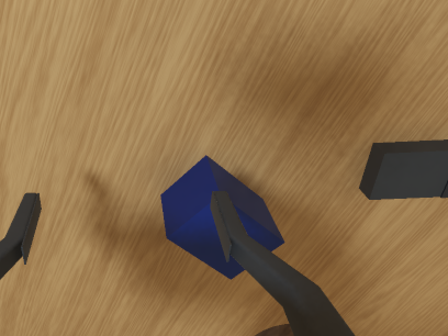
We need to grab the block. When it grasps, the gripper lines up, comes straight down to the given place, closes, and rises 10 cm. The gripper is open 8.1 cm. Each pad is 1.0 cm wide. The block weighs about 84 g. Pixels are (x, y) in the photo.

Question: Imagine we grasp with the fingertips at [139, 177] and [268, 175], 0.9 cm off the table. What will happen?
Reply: It slips out as the fingers close.
